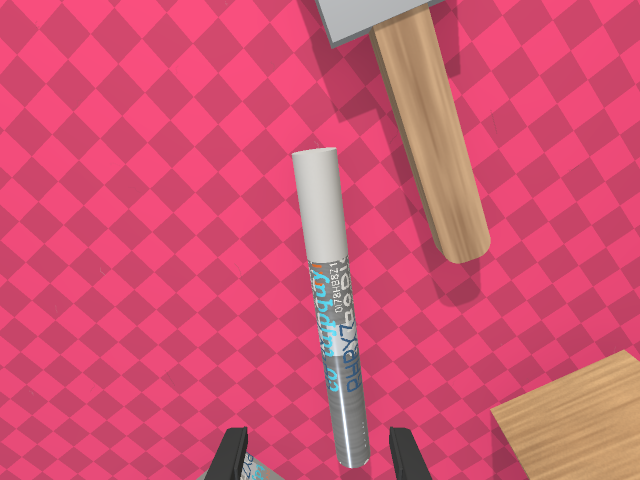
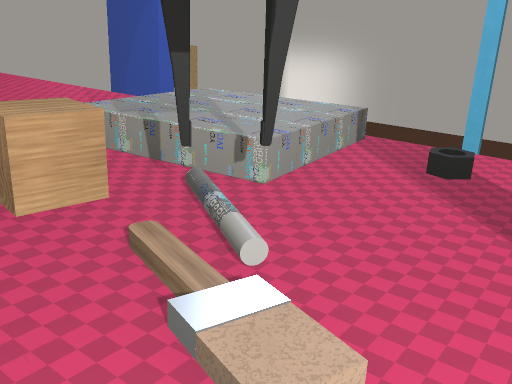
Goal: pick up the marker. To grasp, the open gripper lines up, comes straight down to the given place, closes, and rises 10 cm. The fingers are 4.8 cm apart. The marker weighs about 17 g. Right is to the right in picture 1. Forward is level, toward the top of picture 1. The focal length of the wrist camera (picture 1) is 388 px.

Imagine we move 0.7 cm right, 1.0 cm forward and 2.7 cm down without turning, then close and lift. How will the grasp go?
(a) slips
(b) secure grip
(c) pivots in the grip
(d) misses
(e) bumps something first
d

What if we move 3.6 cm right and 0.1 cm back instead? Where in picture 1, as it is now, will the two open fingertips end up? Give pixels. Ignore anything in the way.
(354, 435) and (495, 435)

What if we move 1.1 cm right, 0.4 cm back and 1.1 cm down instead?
(284, 419) and (414, 420)

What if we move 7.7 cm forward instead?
(231, 213) and (404, 214)

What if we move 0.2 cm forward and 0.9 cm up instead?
(242, 450) and (394, 451)

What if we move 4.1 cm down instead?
(264, 360) and (373, 360)
